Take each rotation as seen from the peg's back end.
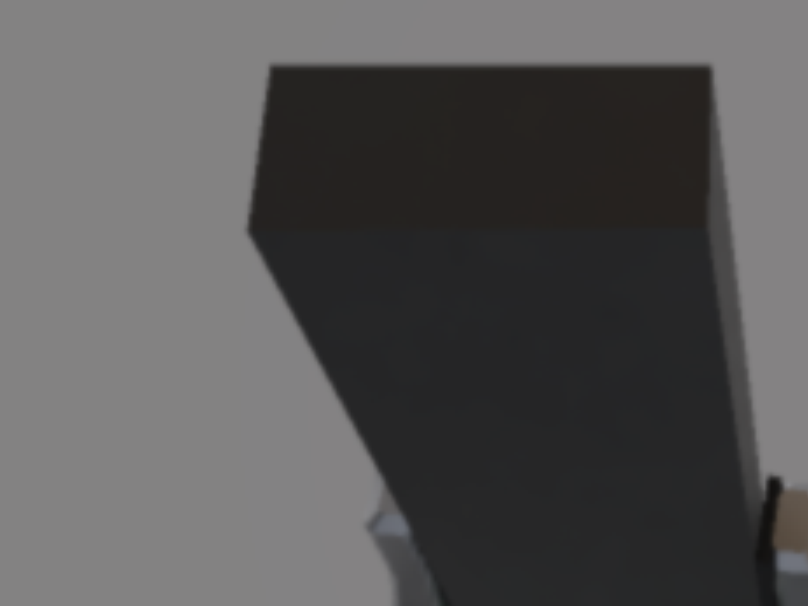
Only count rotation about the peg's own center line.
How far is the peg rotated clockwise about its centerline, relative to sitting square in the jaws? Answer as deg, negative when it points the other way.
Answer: 7

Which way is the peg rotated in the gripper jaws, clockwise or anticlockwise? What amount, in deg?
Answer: clockwise, 7°
